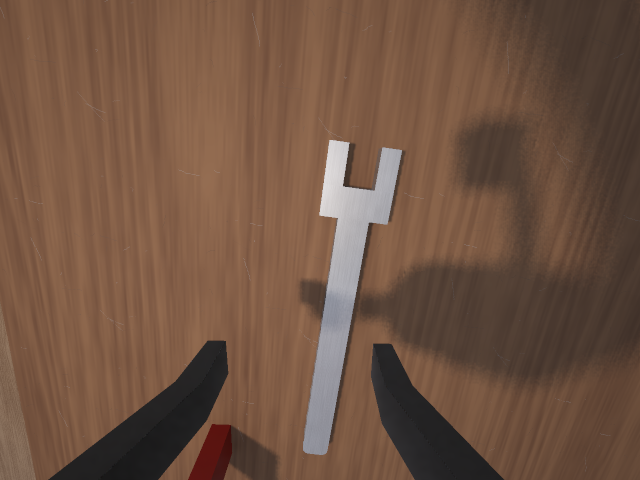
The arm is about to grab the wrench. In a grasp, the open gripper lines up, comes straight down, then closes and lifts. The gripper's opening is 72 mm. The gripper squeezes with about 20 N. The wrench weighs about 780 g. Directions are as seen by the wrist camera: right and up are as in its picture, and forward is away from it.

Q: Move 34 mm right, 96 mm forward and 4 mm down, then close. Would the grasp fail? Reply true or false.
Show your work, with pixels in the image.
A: Open fingertips: [305, 314] and [390, 316]
Their height above the table: 6 mm
Way in: clear.
The fingers overlap it by 8 mm from their tips.
Width at the pads: 24 mm
Once gripped, the pads press on it head-on.
Weight: about 780 g
Center of mass: [338, 304], 11 mm horizontally from the middle of where it's gripped
The pads can hold that.
Answer: false
